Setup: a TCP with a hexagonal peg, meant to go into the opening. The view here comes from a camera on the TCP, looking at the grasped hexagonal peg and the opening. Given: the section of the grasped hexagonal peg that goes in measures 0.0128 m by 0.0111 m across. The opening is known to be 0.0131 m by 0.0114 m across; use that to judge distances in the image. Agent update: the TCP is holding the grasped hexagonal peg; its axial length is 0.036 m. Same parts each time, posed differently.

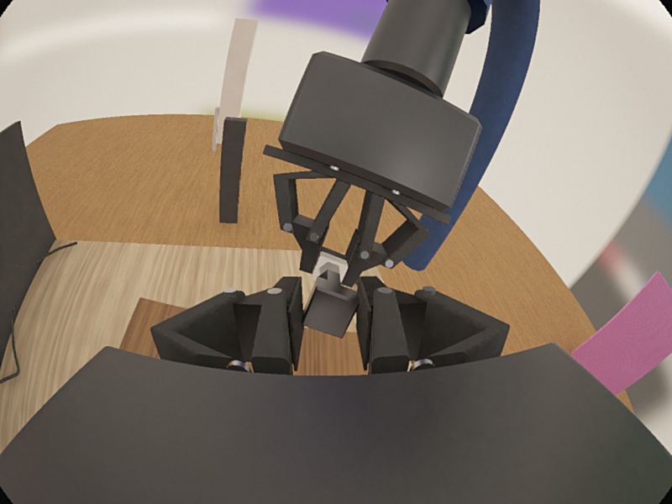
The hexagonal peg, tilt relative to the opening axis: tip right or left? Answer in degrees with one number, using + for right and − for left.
-0.1
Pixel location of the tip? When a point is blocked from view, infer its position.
[329, 280]

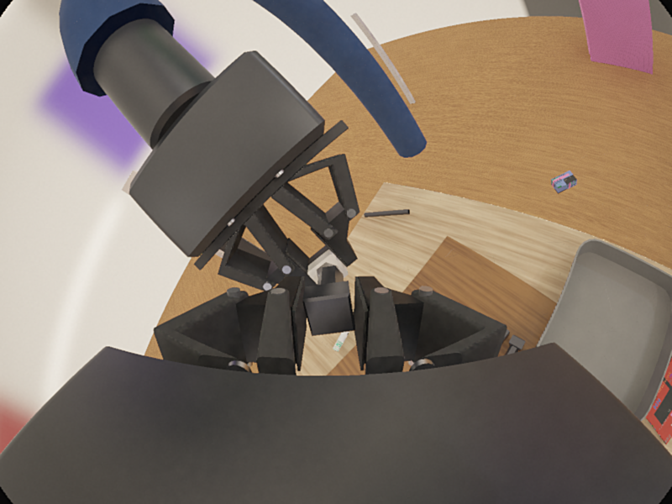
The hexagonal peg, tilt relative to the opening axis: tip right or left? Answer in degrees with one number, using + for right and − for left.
+3.6
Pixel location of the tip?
[330, 275]

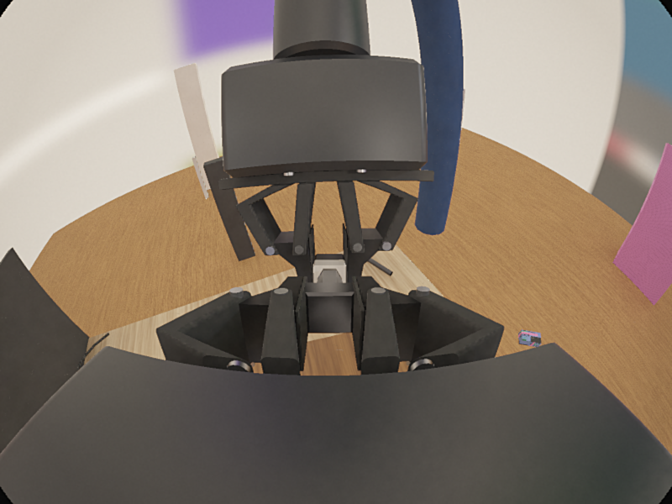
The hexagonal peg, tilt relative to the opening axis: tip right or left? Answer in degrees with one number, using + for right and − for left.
0.0
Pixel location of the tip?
[329, 280]

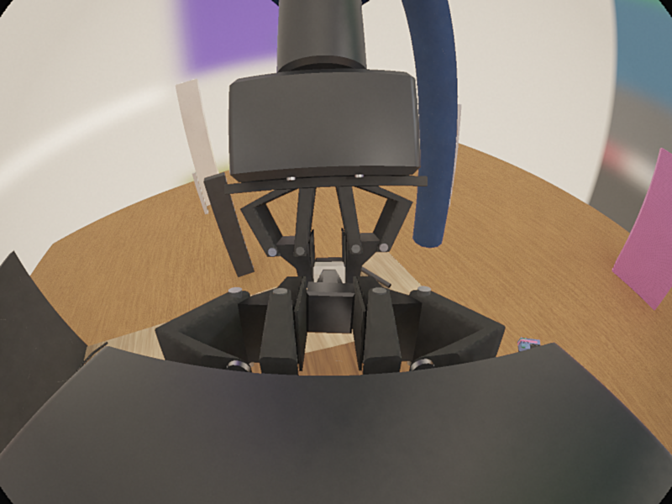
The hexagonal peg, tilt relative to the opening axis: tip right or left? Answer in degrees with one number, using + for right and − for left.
+0.4
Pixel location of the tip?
[329, 280]

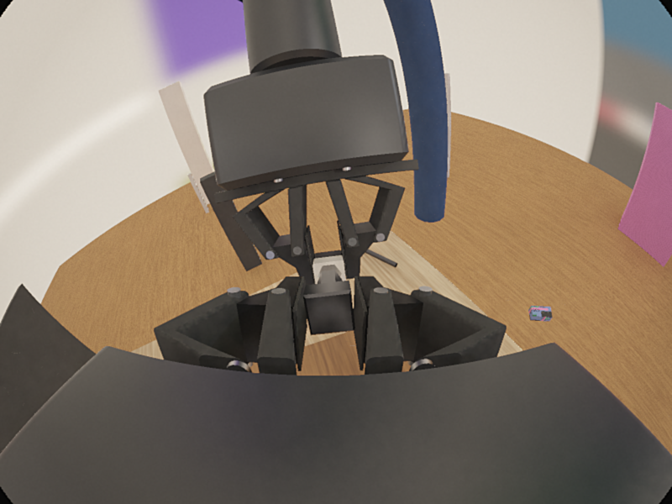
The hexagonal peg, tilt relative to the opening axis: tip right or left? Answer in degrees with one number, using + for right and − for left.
+0.4
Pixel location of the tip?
[329, 280]

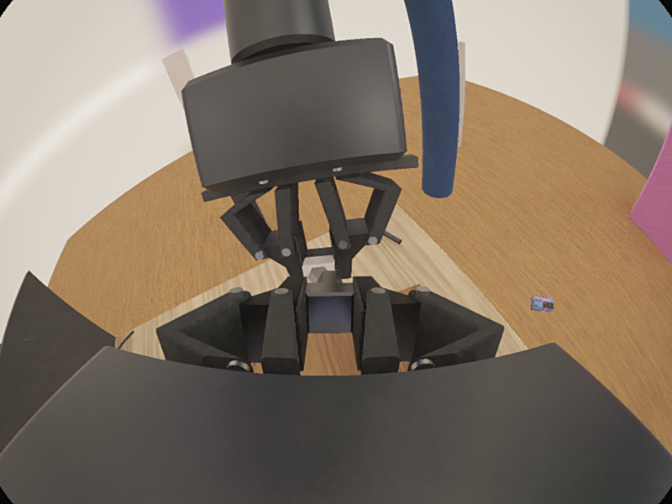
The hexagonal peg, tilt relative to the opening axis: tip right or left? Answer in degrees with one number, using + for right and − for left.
-1.0
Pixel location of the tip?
[329, 280]

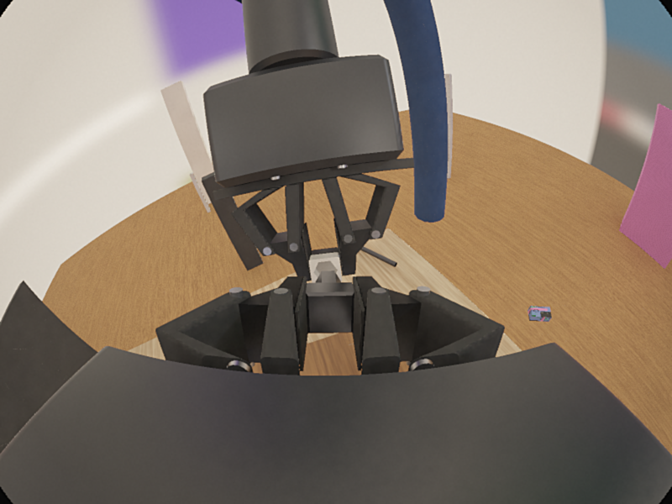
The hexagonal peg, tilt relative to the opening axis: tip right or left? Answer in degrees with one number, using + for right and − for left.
-1.4
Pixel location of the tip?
[328, 280]
